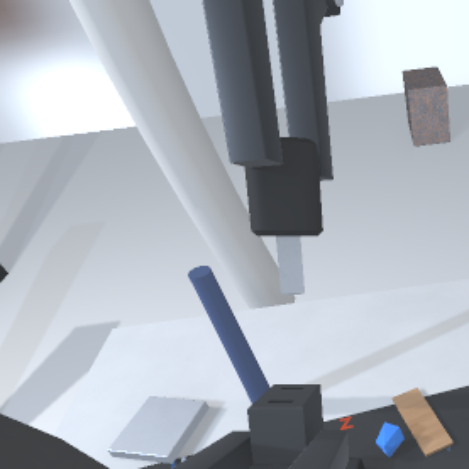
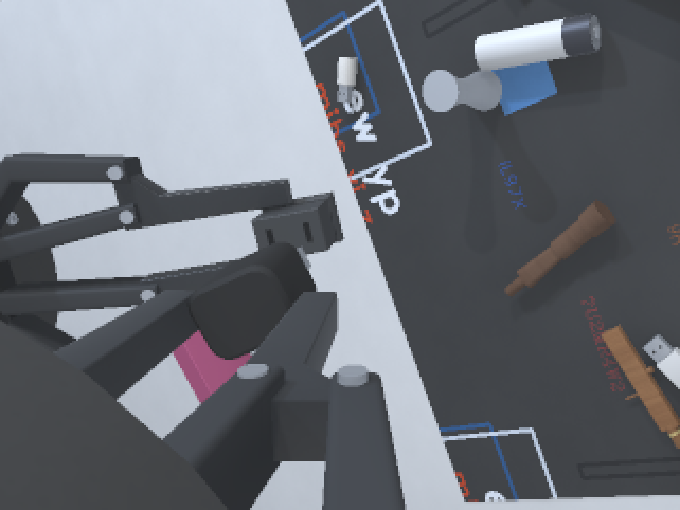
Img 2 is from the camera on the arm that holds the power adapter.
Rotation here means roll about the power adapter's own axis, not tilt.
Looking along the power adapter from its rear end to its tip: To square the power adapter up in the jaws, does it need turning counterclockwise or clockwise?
clockwise

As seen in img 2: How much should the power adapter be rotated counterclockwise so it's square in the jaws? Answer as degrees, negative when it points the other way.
-25.3

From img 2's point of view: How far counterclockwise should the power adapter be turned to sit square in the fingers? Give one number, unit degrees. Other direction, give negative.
-25.3
